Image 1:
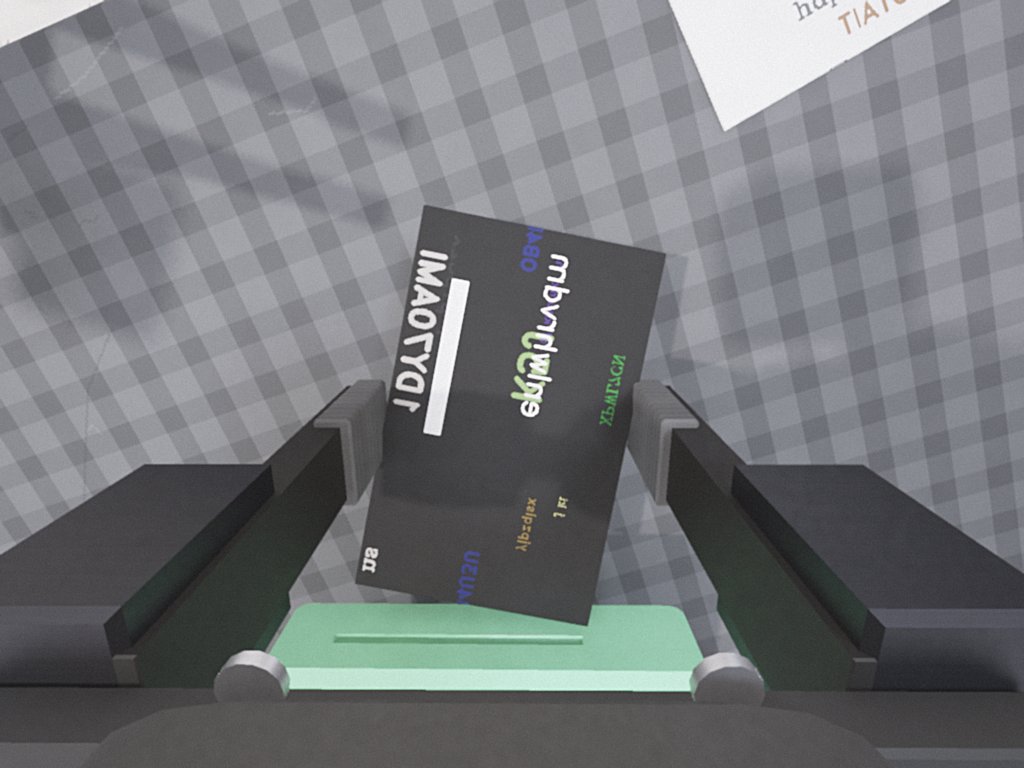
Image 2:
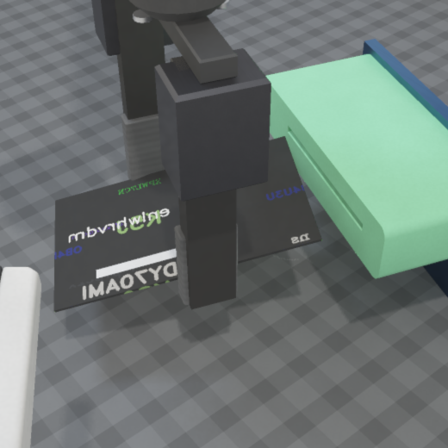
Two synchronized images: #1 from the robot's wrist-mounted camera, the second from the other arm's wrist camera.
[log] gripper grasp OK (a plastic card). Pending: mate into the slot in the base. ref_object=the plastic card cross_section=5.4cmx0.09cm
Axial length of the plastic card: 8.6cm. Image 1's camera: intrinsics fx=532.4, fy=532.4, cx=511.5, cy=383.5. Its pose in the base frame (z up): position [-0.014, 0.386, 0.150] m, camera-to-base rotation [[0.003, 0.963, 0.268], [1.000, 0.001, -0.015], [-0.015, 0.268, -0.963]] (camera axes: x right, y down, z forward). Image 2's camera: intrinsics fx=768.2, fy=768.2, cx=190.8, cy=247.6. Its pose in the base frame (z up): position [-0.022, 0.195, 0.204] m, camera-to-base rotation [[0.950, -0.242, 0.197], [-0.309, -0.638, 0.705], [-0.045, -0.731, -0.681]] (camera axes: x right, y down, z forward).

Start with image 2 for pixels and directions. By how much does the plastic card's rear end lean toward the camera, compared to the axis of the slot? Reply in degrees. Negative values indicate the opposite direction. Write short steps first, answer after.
If it were straight, the plastic card would be seen about 70° from end-on
It's seen about 86° from end-on
Its rear end leans 86 - 70 = 16° away from the camera, so its tip points toward the camera
Final answer: -16

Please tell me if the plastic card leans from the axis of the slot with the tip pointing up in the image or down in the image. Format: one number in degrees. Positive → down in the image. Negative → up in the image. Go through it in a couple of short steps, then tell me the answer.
Tip at x=302, y=184
50 mm back along its center line: x=156, y=224
If it were straight, that would be at x=156, y=220
The difference has a component of 4.6 px down in the image
At about 3.08 px/mm, that's 4.6 / 3.08 = 1.5 mm
Its rear end leans asin(1.5 / 50) = 2° that way, so its tip points up in the image
Final answer: -2

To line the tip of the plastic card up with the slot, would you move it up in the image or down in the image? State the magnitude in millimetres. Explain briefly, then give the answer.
Tip at x=302, y=184, slot at x=322, y=174
Gap along the axis ≈ 5.4 mm
Pushed straight in, it lands at x=317, y=180
Its miss has a component of 5.1 px down in the image
Scale that way ≈ 3.07 px/mm
Offset = 5.1 / 3.07 = 1.7 mm
Final answer: 1.7 mm up

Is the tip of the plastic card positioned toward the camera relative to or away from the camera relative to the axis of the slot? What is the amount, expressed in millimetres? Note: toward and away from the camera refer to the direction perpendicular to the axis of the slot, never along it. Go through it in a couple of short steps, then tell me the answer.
Image 2: tip at x=302, y=184, slot at x=322, y=174
Image 1: tip at x=471, y=604, slot at x=458, y=639
Let g be the gap along the axis, d the offset away from image 2's camera, and s the offset downward in image 2
s ≈ 1.7 mm
In image 2 it looks 6.9 mm out along the axis: 0.93 g + 0.37 d = 6.9
In image 1 it looks 3.4 mm across the axis (right is positive): 0.84 d - 0.55 s = 3.4
Solving: g = 5.4 mm, d = 5.2 mm
Final answer: 5.2 mm away
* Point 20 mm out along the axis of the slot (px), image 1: x=455, y=560
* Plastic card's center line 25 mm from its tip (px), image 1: x=492, y=499
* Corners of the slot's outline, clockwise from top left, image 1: x=337, y=635, x=580, y=637, x=581, y=643, x=334, y=641
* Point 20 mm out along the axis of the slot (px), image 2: x=264, y=188
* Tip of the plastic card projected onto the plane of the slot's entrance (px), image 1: x=472, y=624

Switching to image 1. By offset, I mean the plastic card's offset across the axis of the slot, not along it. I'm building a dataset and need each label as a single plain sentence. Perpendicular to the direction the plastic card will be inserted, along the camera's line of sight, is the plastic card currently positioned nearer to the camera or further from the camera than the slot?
It is positioned further from the camera.
